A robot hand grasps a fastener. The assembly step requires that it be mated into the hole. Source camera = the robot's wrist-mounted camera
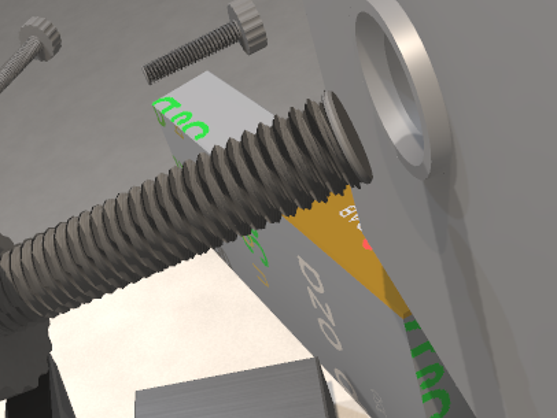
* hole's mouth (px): [387, 90]
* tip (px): [352, 135]
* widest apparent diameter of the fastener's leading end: 102 px
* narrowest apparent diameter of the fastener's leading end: 12 px
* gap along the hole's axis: 4.2 mm
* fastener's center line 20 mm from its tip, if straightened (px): [149, 215]
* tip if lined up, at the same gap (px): [341, 109]
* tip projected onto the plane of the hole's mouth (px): [399, 116]
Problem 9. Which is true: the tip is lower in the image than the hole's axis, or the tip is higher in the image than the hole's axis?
lower
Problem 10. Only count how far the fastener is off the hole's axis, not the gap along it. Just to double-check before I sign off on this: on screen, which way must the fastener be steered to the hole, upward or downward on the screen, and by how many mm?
Upward, 2.7 mm
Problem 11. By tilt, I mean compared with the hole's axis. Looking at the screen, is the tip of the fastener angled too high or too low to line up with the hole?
Too high
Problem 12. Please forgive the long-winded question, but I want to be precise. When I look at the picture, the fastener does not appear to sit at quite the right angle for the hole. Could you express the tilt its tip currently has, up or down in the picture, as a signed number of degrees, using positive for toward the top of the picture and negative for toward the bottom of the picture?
+4°
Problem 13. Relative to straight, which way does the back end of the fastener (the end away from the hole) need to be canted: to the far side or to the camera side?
Camera side
